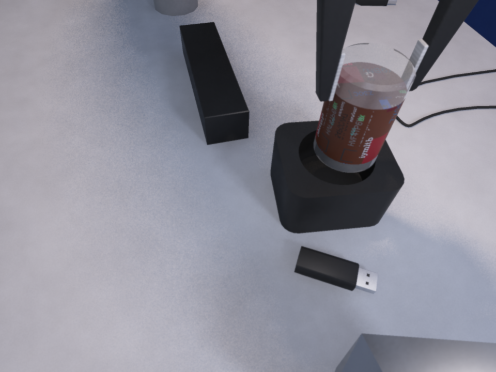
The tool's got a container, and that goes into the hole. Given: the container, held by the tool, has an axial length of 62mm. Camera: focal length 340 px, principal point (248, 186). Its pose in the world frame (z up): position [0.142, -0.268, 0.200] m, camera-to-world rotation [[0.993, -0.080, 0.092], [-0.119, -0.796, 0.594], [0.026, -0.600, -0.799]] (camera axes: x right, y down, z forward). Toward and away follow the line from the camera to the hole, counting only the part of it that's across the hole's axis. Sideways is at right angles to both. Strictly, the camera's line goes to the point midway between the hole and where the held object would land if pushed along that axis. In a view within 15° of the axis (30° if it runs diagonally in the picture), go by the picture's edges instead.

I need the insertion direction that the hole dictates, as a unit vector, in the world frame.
[0.00, 0.00, -1.00]

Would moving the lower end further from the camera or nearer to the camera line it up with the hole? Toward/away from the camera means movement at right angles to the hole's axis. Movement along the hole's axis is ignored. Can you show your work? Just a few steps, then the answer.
Lower end at (344, 150), hole at (336, 154)
Gap along the axis ≈ 3.4 mm
Pushed straight in, it lands at (342, 154)
Its miss has a component of 2.2 px further from the camera
Scale that way ≈ 1.14 px/mm
Offset = 2.2 / 1.14 = 1.9 mm
=> Nearer

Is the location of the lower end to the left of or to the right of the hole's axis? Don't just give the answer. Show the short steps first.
Lower end at (344, 150), hole at (336, 154)
Gap along the axis ≈ 3.4 mm
Pushed straight in, it lands at (342, 154)
Its miss has a component of 5.5 px to the right
Scale that way ≈ 1.62 px/mm
Offset = 5.5 / 1.62 = 3.4 mm
=> Right
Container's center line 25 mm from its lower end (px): (354, 120)
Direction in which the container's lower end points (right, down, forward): [-0.02, 0.60, 0.80]
